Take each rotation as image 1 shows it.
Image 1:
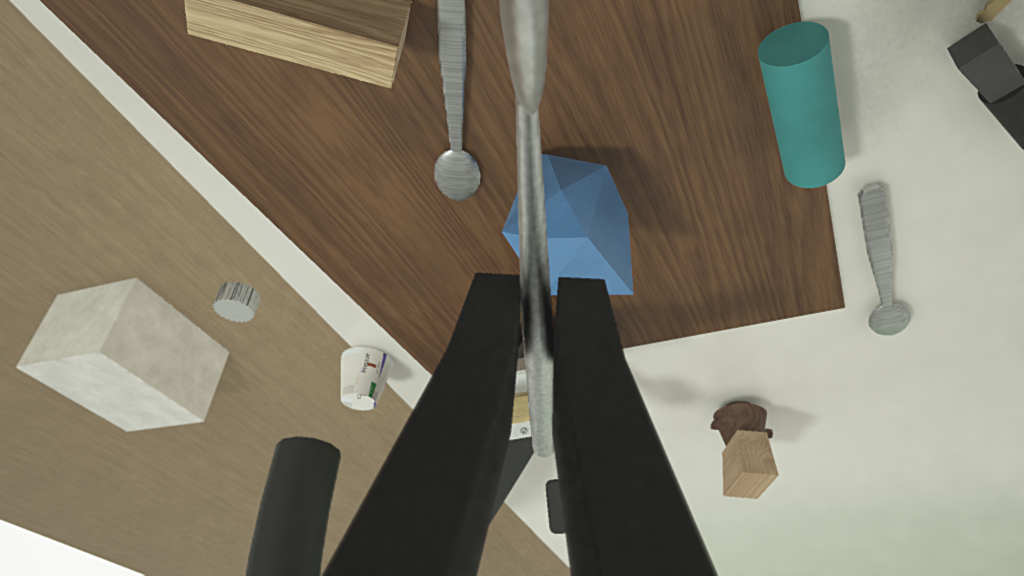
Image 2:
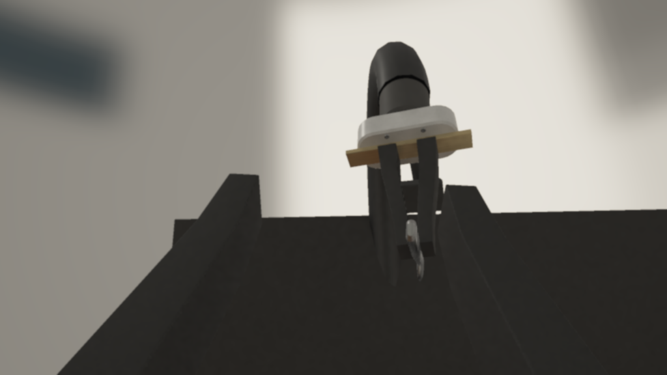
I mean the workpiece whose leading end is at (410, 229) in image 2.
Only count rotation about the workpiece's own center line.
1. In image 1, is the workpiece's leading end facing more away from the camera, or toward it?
away

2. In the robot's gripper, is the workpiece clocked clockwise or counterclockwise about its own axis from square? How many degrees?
counterclockwise, 8.9°

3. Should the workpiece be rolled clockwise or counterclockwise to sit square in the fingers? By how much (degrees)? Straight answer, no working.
clockwise, 8.9°
